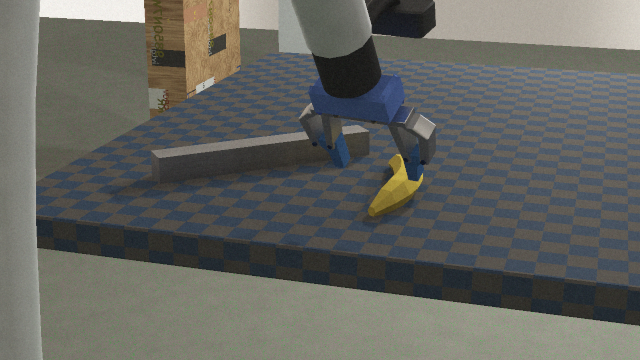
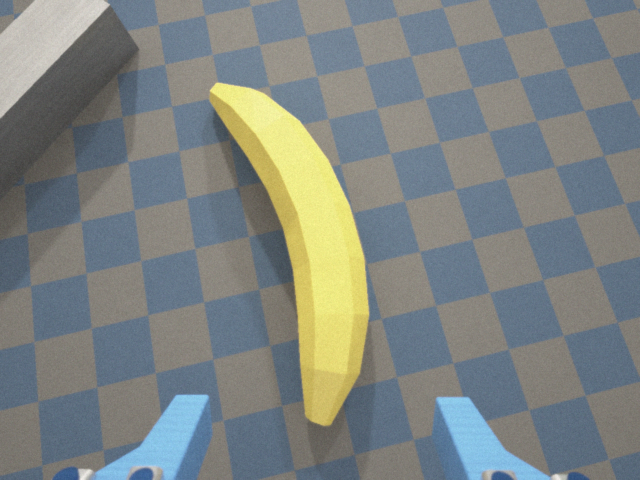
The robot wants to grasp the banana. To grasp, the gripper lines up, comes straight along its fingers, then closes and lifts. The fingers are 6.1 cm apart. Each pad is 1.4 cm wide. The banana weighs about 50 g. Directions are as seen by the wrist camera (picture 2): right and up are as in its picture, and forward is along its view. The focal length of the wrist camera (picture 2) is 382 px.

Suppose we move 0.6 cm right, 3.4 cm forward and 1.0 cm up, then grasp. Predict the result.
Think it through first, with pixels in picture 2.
Open fingertips: [253, 344] and [421, 346]
Their height above the table: 0.9 cm
Way in: clear.
The fingers overlap it by 1.2 cm from their tips.
Width at the pads: 2.3 cm
Once gripped, the pads press on it about 15° from head-on.
Weight: about 50 g
Center of mass: [303, 222]
The pads can hold that.
Answer: It's held firmly, and lifts cleanly.

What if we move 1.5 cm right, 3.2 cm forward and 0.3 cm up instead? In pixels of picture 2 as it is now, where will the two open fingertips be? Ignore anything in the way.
[277, 366] and [448, 367]

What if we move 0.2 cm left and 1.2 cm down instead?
[201, 459] and [424, 461]

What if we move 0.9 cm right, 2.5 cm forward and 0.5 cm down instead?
[259, 397] and [438, 398]

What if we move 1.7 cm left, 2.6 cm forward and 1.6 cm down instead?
[183, 429] and [362, 431]

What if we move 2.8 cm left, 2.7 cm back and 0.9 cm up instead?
[36, 435] and [336, 438]

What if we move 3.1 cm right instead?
[325, 416] and [548, 418]
